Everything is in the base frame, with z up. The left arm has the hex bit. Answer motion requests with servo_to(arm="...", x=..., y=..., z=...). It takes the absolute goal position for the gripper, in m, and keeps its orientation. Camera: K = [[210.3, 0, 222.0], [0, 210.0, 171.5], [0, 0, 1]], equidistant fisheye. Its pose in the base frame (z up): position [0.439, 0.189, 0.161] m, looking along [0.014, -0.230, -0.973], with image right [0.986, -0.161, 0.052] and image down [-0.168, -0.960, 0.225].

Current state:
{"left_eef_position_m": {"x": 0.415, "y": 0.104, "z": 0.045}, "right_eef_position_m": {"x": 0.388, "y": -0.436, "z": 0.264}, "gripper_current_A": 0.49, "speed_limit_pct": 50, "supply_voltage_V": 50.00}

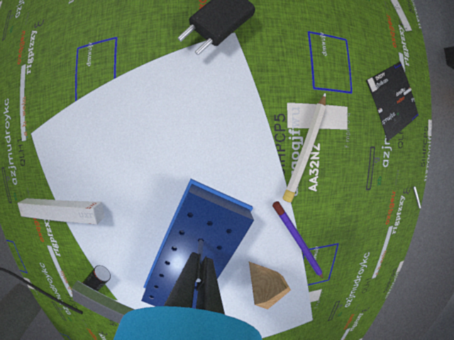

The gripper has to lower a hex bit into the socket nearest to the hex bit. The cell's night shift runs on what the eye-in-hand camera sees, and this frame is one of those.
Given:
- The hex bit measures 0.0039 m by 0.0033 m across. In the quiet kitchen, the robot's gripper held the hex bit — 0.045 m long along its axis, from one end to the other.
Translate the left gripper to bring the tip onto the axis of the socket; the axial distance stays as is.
servo_to(arm="left", x=0.415, y=0.104, z=0.045)

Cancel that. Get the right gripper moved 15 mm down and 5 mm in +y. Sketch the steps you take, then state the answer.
Now at {"x": 0.388, "y": -0.436, "z": 0.264}
Move by {"x": 0.000, "y": 0.005, "z": -0.015}
x: 0.388 + 0.000 = 0.388
y: -0.436 + 0.005 = -0.431
z: 0.264 - 0.015 = 0.249
So: servo_to(arm="right", x=0.388, y=-0.431, z=0.249)

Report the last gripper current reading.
0.49 A
